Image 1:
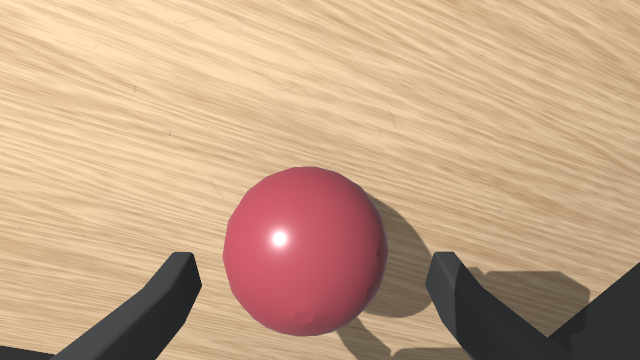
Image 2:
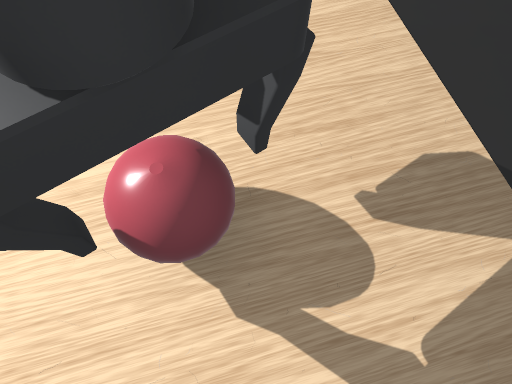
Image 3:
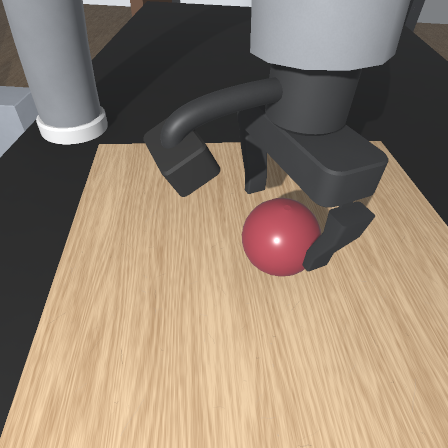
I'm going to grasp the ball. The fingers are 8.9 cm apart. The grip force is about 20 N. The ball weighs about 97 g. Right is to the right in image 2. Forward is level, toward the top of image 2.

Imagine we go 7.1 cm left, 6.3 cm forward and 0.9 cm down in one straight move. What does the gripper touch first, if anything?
Nothing
